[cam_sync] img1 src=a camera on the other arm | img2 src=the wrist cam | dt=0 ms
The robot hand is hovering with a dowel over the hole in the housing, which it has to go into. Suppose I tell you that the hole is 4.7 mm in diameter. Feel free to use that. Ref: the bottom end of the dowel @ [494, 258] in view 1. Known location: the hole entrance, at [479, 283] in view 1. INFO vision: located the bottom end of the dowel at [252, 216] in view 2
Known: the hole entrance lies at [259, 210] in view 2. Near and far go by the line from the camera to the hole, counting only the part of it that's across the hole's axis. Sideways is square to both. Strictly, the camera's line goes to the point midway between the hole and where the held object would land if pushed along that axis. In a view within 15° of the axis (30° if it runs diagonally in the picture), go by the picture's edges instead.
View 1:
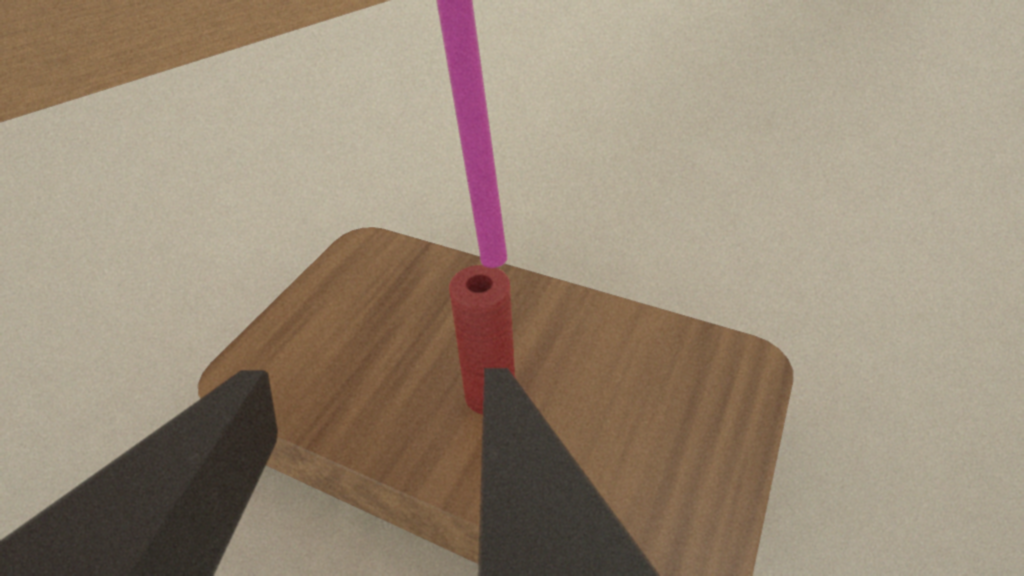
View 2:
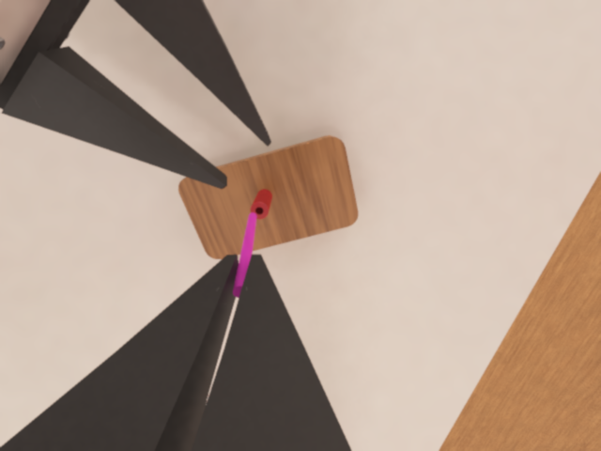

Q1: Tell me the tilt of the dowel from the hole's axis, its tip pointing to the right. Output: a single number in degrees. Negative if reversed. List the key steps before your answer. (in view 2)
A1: Tip at [252, 216]
50 mm back along its center line: [245, 259]
If it were straight, that would be at [234, 260]
The difference has a component of 10.1 px to the right
At about 2.63 px/mm, that's 10.1 / 2.63 = 3.8 mm
Its back end leans asin(3.8 / 50) = 4° that way, so its tip points to the left
Answer: -4
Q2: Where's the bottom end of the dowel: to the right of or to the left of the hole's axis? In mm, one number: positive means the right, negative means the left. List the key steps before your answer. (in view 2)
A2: Tip at [252, 216], hole at [259, 210]
Gap along the axis ≈ 6.7 mm
Pushed straight in, it lands at [254, 212]
Its miss has a component of 4.1 px to the left
Scale that way ≈ 1.73 px/mm
Offset = 4.1 / 1.73 = 2.4 mm
Answer: -2.4
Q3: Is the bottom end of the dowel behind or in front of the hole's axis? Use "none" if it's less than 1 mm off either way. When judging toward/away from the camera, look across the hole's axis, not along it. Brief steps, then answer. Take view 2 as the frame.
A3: View 2: tip at [252, 216], hole at [259, 210]
View 1: tip at [494, 258], hole at [479, 283]
Let g be the gap along the axis, d the offset away from view 2's camera, and s the offset to the right in view 2
s ≈ -2.4 mm
In view 2 it looks 4.2 mm out along the axis: 0.34 g + 0.94 d + 0.02 s = 4.2
In view 1 it looks 3.9 mm out along the axis: 0.73 g + 0.24 d + 0.64 s = 3.9
Solving: g = 6.8 mm, d = 2.1 mm
Answer: behind
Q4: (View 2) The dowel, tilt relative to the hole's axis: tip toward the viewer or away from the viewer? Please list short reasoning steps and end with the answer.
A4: Tip at [252, 216]
50 mm back along its center line: [245, 259]
If it were straight, that would be at [234, 260]
The difference has a component of 4.0 px toward the viewer
At about 2.28 px/mm, that's 4.0 / 2.28 = 1.8 mm
Its back end leans asin(1.8 / 50) = 2° that way, so its tip points away from the viewer
Answer: away
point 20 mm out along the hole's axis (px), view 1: [469, 188]
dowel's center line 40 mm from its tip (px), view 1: [456, 11]
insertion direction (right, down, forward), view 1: [0.04, 0.72, 0.69]
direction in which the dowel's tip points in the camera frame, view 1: [0.10, 0.75, 0.65]
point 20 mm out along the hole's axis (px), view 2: [254, 223]
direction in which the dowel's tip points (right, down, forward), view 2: [-0.11, -0.35, 0.93]
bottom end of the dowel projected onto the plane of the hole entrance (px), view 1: [496, 287]
